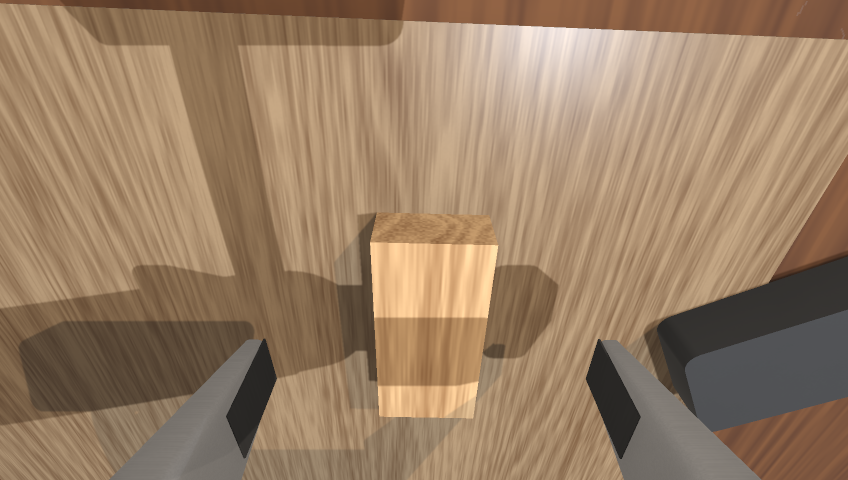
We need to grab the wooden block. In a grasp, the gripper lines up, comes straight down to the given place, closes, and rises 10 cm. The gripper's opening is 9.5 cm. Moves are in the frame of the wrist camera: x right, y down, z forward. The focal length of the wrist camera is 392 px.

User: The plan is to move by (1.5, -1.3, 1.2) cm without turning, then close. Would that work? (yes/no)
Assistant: yes

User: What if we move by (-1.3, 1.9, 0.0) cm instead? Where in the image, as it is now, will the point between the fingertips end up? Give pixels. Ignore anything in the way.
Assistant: (387, 422)

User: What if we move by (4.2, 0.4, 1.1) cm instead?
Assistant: (558, 361)

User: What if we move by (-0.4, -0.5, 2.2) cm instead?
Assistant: (417, 326)

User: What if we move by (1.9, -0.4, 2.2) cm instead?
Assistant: (482, 329)

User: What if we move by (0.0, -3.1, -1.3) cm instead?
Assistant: (432, 257)
